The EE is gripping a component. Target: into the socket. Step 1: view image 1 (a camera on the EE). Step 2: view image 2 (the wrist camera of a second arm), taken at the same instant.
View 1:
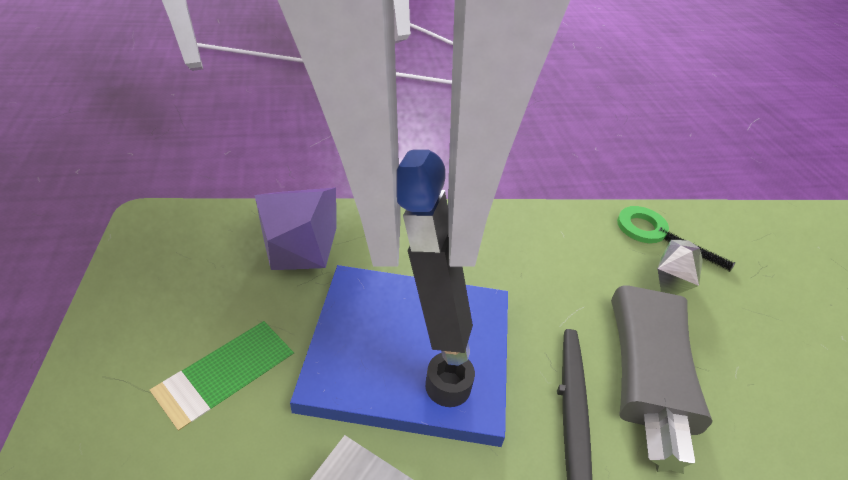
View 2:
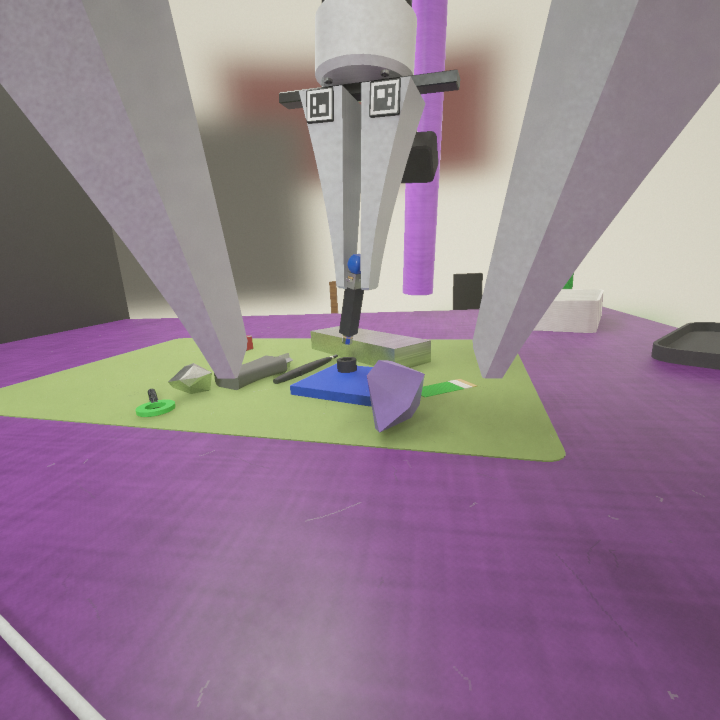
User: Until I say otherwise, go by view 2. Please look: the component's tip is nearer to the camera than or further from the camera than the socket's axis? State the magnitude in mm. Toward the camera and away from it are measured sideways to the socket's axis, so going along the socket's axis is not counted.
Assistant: further, 2.2 mm

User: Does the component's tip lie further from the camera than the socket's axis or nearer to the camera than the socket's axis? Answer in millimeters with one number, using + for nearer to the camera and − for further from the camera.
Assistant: -2.2

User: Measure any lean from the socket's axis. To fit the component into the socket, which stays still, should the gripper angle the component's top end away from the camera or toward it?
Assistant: Angle the top end 13 degrees away from the camera.

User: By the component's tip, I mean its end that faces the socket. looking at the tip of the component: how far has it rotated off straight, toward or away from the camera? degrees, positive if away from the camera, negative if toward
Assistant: +13°

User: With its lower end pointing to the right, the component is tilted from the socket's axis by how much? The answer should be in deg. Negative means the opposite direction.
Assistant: -11
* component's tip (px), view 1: [456, 355]
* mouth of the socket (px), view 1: [451, 371]
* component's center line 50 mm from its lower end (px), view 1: [424, 205]
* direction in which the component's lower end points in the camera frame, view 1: [0.18, 0.80, 0.58]
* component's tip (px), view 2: [346, 342]
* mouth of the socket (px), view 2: [346, 359]
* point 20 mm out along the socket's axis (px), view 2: [344, 331]
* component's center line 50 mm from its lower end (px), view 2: [356, 273]
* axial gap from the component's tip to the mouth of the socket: 11.7 mm
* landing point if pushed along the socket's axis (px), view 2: [347, 358]
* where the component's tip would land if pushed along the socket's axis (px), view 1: [451, 378]
